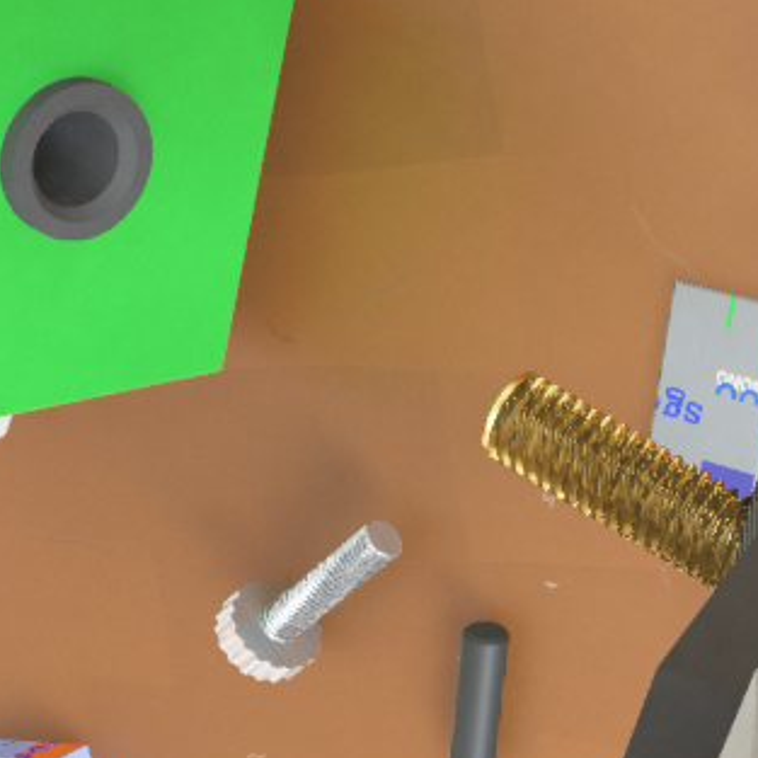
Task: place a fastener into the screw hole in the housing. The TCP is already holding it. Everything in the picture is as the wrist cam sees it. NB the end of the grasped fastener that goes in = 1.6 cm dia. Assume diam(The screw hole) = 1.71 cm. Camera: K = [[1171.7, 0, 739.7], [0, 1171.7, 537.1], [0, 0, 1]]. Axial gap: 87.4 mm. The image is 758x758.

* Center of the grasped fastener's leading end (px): [510, 412]
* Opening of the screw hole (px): [86, 164]
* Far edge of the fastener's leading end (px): [525, 420]
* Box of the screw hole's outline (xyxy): [41, 115, 127, 211]
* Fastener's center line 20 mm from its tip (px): [613, 473]
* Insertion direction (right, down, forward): [-0.86, -0.47, 0.20]
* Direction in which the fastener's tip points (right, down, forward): [-0.85, -0.50, 0.19]
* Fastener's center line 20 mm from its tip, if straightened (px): [615, 469]
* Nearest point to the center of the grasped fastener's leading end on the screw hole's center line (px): [506, 390]
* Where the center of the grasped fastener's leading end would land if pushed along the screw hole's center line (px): [100, 190]
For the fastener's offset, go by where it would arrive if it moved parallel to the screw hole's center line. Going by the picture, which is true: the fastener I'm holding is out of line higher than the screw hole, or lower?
lower
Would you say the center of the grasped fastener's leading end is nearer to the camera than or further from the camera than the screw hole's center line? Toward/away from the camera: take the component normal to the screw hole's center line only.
Further
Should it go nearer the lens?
Yes
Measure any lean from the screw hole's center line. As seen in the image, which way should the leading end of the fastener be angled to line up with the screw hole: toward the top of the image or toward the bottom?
bottom
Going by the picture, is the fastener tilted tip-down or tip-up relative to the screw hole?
tip-up
